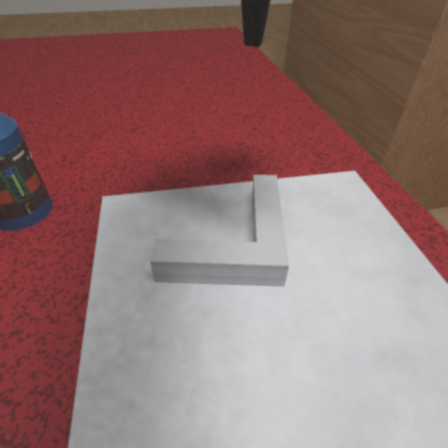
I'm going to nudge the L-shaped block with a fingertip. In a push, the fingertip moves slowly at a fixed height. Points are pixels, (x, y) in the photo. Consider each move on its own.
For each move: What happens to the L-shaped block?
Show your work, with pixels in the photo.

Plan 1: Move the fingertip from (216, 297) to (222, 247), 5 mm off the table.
Center of mass: (243, 239)
Looking along the push, its line passes 19 mm left of the center of mass.
Pushing on the left turns it clockwise.
Answer: It slides, and turns clockwise by about 20° (seen from above).

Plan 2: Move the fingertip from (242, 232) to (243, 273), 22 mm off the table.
Center of mass: (243, 239)
Looking along the push, its line passes 2 mm right of the center of mass.
That leaves almost no lever to turn it.
Answer: It slides along with almost no turn.

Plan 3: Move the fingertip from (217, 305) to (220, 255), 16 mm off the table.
Center of mass: (243, 239)
Looking along the push, its line passes 21 mm left of the center of mass.
Pushing on the left turns it clockwise.
Answer: It slides, and turns clockwise by about 10° (seen from above).

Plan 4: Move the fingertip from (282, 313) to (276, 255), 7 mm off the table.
Center of mass: (243, 239)
Looking along the push, its line passes 30 mm right of the center of mass.
Pushing on the right turns it counterclockwise.
Answer: It slides, and turns counterclockwise by about 20° (seen from above).

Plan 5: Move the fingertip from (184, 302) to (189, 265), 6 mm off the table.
Center of mass: (243, 239)
Looking along the push, its line passes 48 mm left of the center of mass.
Pushing on the left turns it clockwise.
Answer: It slides, and turns clockwise by about 10° (seen from above).

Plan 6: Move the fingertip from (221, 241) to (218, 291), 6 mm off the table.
Center of mass: (243, 239)
Looking along the push, its line passes 21 mm right of the center of mass.
Pushing on the right turns it counterclockwise.
Answer: It slides, and turns counterclockwise by about 15° (seen from above).

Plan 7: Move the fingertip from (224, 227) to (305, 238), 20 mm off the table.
Center of mass: (243, 239)
Looking along the push, its line passes 5 mm left of the center of mass.
Pushing on the left turns it clockwise.
Answer: It slides, and turns clockwise by about 10° (seen from above).

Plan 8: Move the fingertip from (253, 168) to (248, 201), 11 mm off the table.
Center of mass: (243, 239)
Looking along the push, its line passes 1 mm right of the center of mass.
That leaves almost no lever to turn it.
Answer: It slides along with almost no turn.
